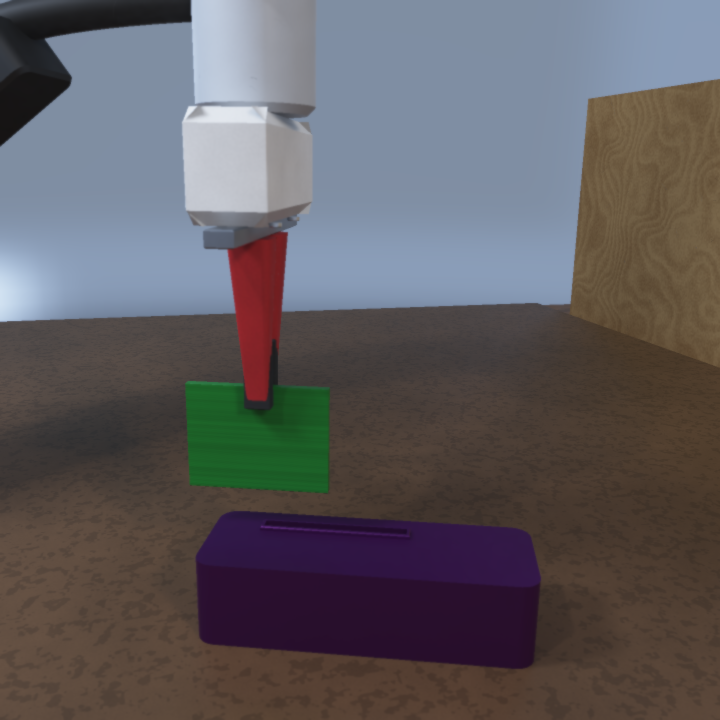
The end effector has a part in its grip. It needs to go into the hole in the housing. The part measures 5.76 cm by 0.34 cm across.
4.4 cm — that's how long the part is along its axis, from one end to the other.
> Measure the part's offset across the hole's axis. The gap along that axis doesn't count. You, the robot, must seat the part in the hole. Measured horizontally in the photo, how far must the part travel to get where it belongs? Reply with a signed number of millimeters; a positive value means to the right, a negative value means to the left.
+31.1 mm
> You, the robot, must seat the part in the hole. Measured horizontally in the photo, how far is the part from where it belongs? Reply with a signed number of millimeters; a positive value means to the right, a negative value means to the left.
-31.1 mm
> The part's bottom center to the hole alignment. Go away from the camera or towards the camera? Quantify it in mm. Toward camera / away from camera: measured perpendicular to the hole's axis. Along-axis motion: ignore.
Towards, 6.0 mm
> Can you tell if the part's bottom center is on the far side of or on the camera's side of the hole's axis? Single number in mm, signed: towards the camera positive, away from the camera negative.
-6.0
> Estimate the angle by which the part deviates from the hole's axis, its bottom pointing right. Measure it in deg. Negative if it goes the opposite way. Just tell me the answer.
0.0
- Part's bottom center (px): (259, 487)
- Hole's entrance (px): (335, 527)
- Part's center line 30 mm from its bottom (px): (257, 418)
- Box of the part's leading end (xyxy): [189, 482, 329, 493]
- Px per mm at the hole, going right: 2.4
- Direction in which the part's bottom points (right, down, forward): [-0.02, 0.97, 0.25]
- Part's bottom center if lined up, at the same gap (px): (335, 492)
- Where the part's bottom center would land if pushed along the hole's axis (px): (259, 522)
